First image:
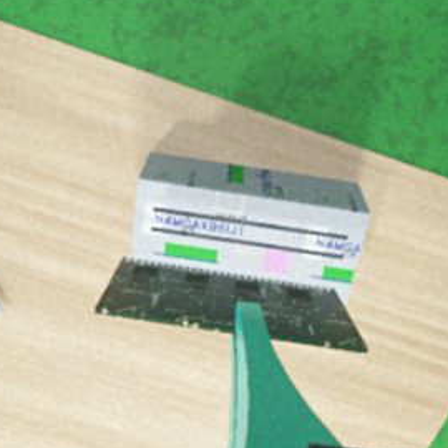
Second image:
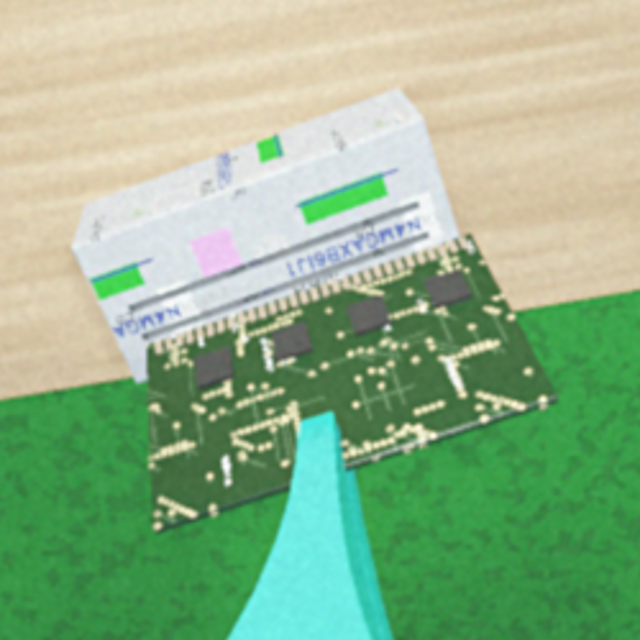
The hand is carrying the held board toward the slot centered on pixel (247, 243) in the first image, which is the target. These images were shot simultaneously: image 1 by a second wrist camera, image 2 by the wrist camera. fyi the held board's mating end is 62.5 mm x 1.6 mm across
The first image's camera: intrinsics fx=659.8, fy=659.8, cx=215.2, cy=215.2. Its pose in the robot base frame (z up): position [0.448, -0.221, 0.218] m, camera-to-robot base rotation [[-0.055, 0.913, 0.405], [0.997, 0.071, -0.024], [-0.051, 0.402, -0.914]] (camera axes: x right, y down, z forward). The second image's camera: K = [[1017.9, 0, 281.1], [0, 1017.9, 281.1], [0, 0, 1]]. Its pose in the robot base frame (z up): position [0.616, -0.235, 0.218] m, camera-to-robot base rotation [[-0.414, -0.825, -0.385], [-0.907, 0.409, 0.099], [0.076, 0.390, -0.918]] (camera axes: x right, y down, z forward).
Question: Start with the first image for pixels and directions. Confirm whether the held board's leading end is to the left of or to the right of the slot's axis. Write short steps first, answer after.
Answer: Leading end at (228, 274), slot at (247, 243)
Gap along the axis ≈ 22.3 mm
Pushed straight in, it lands at (231, 241)
Its miss has a component of 16.1 px to the left
Scale that way ≈ 3.1 px/mm
Offset = 16.1 / 3.1 = 5.2 mm
Answer: left

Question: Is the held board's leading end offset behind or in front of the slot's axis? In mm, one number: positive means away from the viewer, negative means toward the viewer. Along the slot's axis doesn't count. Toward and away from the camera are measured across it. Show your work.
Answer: The first image: leading end at (228, 274), slot at (247, 243)
The second image: leading end at (307, 291), slot at (272, 257)
Let g be the gap along the axis, d the offset away from the first image's camera, and s the offset to the right in the first image
s ≈ -5.2 mm
In the first image it looks 9.4 mm out along the axis: 0.44 g + 0.9 d + 0.02 s = 9.4
In the second image it looks 7.3 mm out along the axis: 0.37 g - 0.89 d + 0.27 s = 7.3
Solving: g = 22.5 mm, d = -0.4 mm
Answer: -0.4

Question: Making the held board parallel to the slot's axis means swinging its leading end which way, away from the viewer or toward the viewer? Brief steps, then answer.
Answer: If it were straight, the held board would be seen about 29° from end-on
It's seen about 17° from end-on
Its back end leans 29 - 17 = 12° toward the viewer, so its leading end points away from the viewer
Answer: toward
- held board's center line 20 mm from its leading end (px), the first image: (230, 296)
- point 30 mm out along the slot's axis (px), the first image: (246, 290)
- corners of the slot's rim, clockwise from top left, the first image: (153, 226), (342, 254), (340, 259), (152, 231)
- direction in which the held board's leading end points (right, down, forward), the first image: [0.00, -0.20, 0.98]
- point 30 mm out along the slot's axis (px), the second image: (284, 320)
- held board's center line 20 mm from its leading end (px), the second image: (325, 361)
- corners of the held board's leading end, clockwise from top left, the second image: (150, 341), (464, 234), (466, 241), (154, 348)
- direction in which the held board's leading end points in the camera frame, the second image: [-0.13, -0.57, 0.81]
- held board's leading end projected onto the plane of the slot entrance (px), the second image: (296, 247)
